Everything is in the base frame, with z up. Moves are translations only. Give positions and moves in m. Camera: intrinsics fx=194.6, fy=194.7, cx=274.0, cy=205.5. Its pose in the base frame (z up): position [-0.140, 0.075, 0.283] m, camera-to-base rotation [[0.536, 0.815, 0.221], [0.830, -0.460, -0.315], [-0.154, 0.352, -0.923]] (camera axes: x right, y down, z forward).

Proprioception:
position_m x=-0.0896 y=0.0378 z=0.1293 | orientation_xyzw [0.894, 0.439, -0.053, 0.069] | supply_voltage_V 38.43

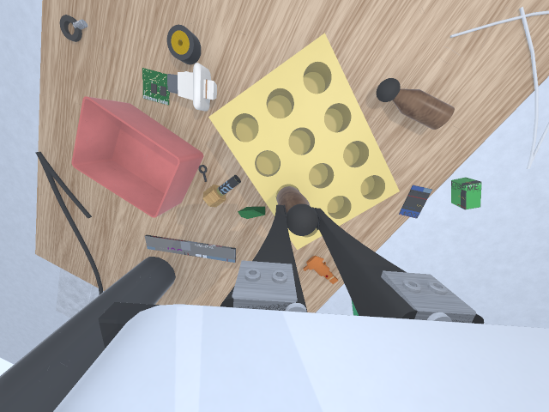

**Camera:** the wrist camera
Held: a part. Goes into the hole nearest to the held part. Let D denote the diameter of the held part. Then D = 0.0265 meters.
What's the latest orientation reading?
[0.894, 0.439, -0.053, 0.069]

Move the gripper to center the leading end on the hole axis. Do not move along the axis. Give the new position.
x=-0.0894 y=0.0380 z=0.1293

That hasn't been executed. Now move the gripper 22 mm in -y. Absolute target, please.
x=-0.0896 y=0.0158 z=0.1293
